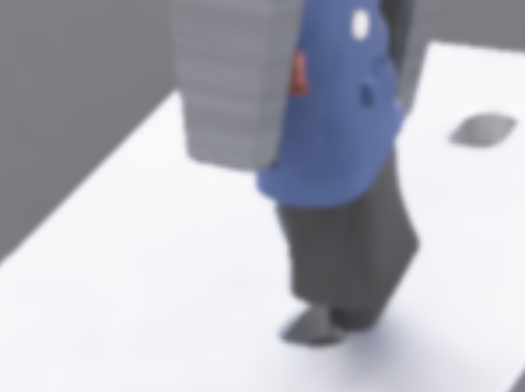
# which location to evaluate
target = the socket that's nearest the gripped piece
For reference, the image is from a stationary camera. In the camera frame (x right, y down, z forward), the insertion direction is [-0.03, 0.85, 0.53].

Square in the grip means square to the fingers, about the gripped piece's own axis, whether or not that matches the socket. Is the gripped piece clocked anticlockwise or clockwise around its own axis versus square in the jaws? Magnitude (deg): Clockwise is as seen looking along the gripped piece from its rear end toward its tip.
3° anticlockwise
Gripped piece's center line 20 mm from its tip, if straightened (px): (354, 129)
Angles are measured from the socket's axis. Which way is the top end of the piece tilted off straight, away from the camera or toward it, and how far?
Toward the camera, 12 degrees
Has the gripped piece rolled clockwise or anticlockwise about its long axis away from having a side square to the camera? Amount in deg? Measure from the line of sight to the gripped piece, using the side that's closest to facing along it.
29° clockwise
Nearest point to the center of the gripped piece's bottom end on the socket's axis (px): (322, 310)
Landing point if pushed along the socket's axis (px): (364, 315)
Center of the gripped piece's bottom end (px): (364, 304)
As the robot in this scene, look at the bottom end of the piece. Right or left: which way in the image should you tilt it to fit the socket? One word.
left
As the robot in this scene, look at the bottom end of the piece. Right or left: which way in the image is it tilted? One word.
right
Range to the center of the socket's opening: 41.3 cm
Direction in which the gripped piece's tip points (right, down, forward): [0.06, 0.71, 0.70]
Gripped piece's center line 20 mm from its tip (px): (330, 151)
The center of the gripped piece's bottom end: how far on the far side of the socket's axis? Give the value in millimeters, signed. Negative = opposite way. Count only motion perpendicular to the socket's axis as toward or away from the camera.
1.0
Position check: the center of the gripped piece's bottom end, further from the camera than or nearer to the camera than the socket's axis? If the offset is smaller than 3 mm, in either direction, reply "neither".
neither
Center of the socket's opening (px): (322, 321)
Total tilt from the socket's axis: 14°
